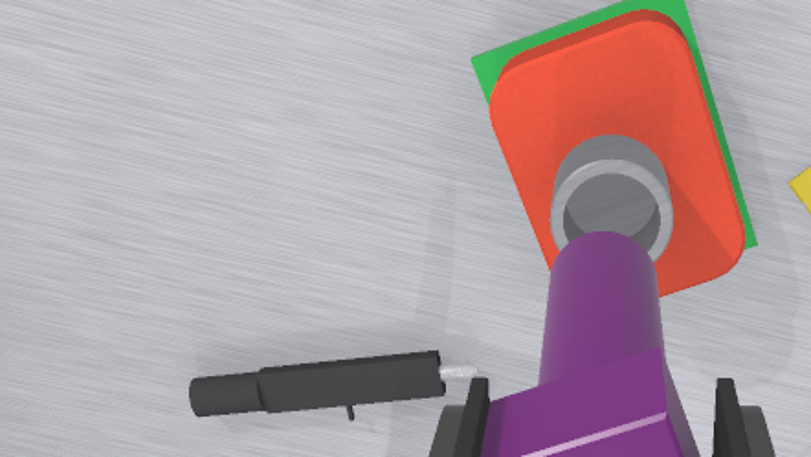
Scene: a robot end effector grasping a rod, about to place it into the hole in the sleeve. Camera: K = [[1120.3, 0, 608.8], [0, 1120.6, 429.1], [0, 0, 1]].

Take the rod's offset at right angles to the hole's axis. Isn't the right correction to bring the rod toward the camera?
Yes

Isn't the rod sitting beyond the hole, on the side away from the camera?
Yes

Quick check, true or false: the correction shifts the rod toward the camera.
True

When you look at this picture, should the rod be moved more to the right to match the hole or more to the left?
right

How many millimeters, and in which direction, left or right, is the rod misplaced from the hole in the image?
2 mm, left

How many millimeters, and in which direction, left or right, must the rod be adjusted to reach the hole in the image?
2 mm, right
